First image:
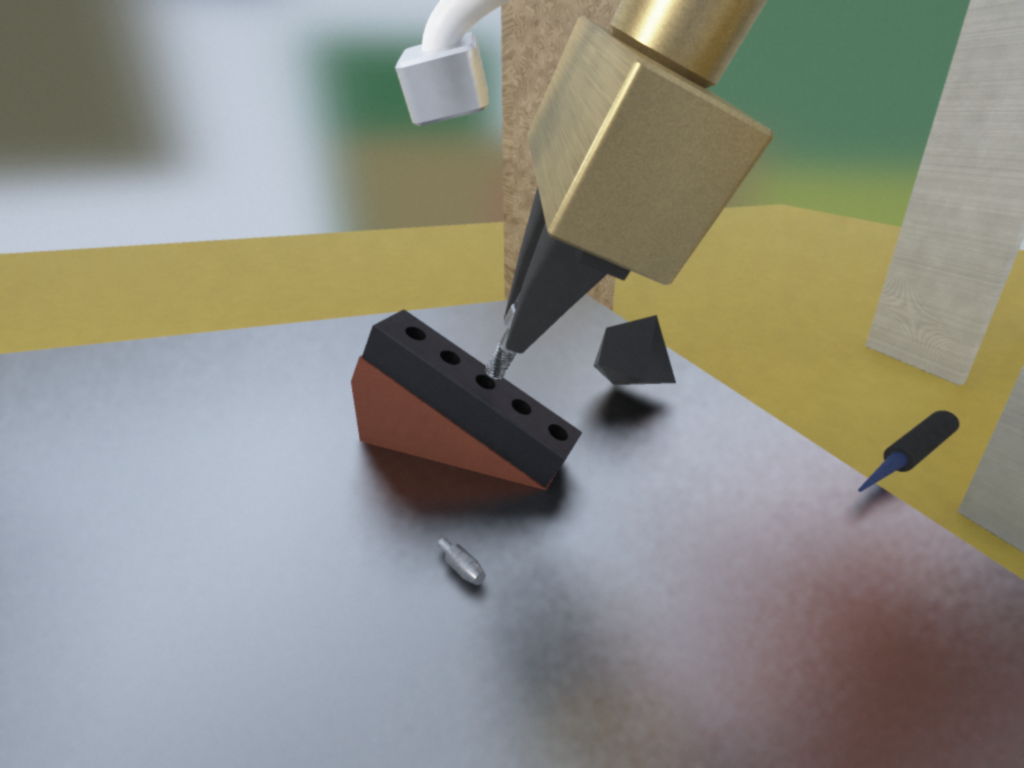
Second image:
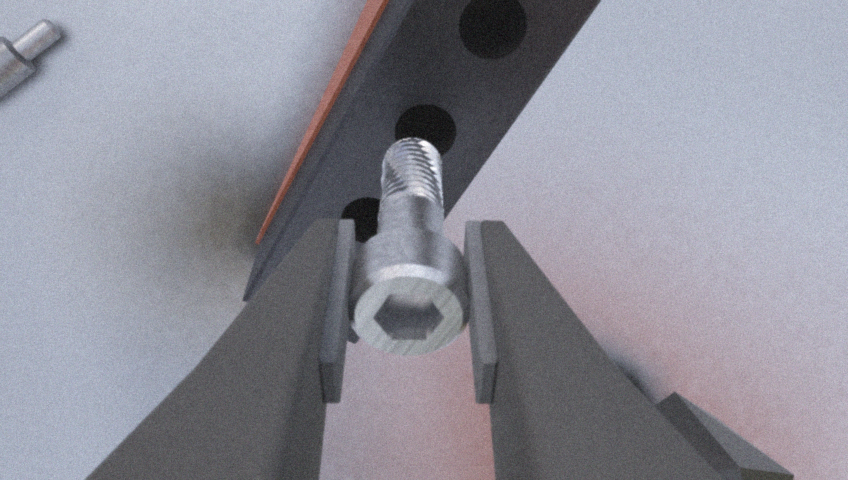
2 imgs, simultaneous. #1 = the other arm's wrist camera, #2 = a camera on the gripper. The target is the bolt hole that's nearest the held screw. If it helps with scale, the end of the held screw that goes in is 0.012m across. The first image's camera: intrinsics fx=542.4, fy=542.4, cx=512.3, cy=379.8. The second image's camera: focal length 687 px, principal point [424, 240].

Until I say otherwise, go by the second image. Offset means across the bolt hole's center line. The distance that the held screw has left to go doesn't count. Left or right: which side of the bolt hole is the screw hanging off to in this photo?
left

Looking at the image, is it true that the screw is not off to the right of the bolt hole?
Yes

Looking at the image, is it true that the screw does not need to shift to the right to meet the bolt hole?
No

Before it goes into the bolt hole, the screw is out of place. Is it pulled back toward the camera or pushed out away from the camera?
Pushed out
